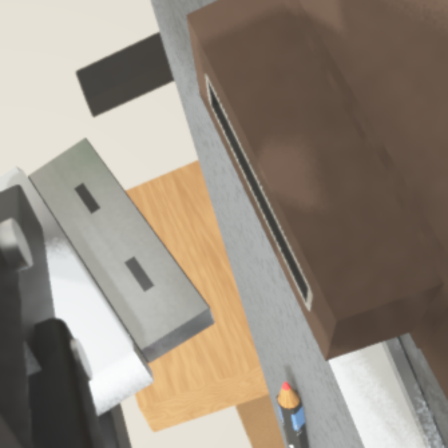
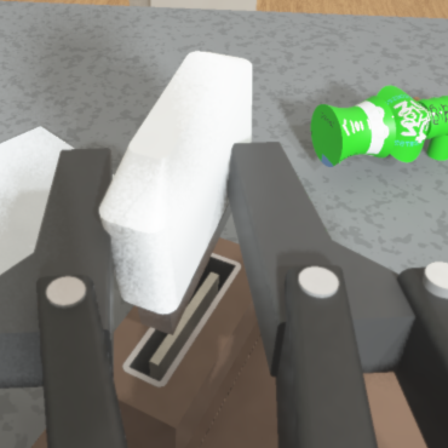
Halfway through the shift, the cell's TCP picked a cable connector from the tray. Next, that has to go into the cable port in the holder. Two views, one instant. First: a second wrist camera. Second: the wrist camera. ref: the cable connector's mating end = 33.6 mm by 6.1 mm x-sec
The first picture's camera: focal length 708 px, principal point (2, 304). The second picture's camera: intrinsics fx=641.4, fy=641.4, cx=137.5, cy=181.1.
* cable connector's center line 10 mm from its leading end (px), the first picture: (87, 262)
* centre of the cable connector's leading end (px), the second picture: (194, 255)
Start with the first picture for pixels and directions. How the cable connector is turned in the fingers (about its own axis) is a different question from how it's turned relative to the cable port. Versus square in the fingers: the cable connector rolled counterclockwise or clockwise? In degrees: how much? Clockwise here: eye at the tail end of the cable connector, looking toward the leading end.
28 degrees clockwise
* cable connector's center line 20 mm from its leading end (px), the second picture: (187, 182)
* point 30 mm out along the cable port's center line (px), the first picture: (56, 268)
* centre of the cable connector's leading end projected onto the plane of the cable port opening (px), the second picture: (191, 311)
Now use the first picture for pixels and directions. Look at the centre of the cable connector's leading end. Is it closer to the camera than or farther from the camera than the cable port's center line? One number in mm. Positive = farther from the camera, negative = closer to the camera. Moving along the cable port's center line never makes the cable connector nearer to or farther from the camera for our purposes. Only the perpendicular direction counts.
-0.5
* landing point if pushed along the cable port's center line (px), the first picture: (253, 181)
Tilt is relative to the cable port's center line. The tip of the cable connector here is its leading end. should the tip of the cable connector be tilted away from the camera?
no
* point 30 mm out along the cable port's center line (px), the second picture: (190, 193)
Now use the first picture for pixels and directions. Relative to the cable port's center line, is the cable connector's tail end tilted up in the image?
no
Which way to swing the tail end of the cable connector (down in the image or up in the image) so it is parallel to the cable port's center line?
up
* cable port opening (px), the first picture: (255, 187)
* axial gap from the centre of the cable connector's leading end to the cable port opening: 15.4 mm
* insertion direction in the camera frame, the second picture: [0.02, 0.81, 0.59]
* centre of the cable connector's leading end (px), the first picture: (147, 224)
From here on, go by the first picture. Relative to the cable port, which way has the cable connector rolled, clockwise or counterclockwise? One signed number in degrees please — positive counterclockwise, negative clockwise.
+4
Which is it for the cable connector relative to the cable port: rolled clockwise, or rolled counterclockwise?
counterclockwise
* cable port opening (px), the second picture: (186, 312)
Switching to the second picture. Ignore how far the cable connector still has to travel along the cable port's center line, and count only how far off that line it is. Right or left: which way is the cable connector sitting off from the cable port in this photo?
right
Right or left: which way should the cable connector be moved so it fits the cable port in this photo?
left
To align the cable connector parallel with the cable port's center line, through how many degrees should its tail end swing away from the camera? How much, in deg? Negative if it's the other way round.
+11
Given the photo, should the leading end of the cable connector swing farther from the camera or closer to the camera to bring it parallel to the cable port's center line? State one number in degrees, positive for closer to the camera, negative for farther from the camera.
+11
